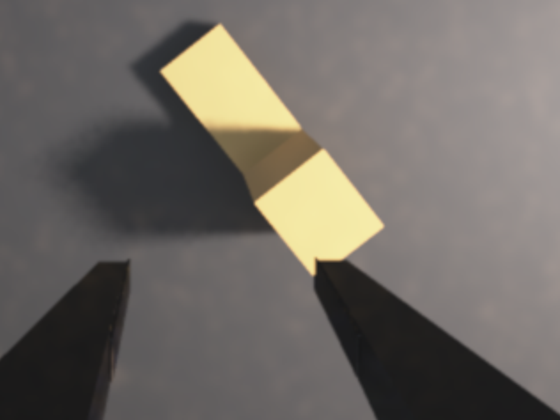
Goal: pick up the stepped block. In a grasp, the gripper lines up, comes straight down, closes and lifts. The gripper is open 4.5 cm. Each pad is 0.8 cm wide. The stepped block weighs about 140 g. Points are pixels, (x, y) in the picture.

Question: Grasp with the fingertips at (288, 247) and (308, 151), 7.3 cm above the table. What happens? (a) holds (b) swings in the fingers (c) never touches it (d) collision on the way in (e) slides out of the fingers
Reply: c
